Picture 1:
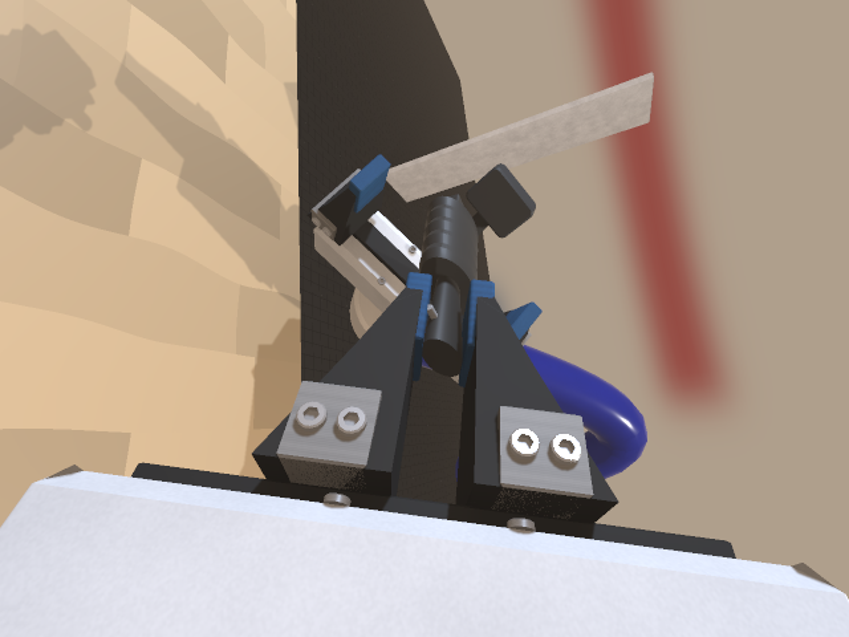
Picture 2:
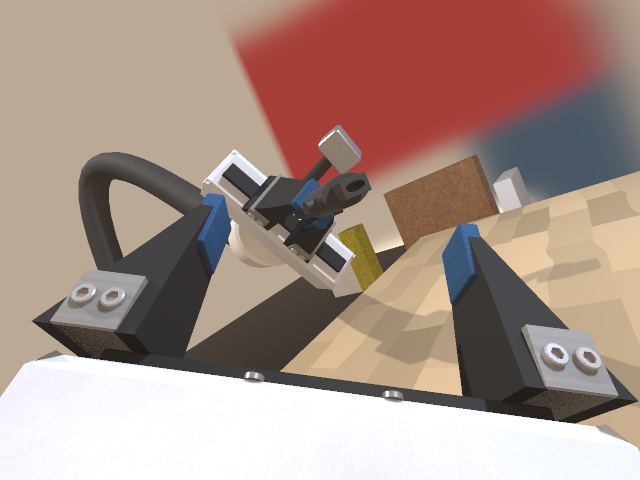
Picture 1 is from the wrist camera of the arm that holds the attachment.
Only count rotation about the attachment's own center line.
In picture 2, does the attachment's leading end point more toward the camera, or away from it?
Toward

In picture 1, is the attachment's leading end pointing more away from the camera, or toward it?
Away

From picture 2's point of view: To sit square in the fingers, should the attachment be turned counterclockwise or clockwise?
Counterclockwise
